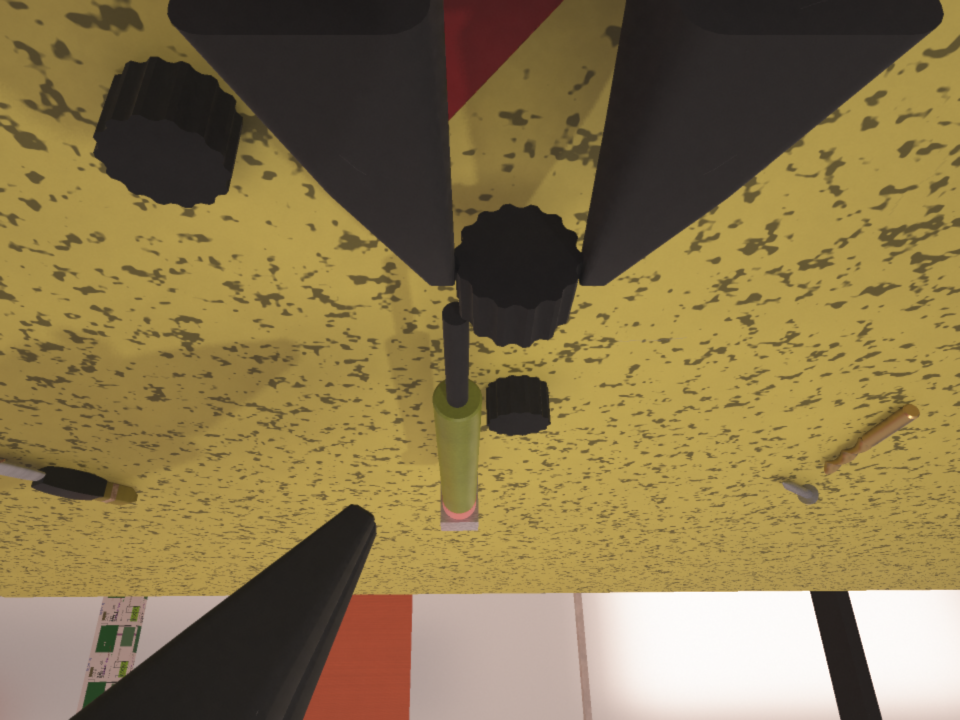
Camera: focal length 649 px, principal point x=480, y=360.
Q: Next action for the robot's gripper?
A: Move the gripped part 11.8 mm left and 3.4 mm towards the camera. Then push it straight on.
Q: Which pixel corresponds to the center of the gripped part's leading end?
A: x=514, y=296
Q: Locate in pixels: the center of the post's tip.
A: x=455, y=313
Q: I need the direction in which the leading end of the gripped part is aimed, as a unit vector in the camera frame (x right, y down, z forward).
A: [0.00, 0.44, 0.90]
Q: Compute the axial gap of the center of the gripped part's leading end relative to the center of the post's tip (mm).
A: 2.1
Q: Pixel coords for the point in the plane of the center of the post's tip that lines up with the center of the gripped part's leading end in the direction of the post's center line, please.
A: x=514, y=302
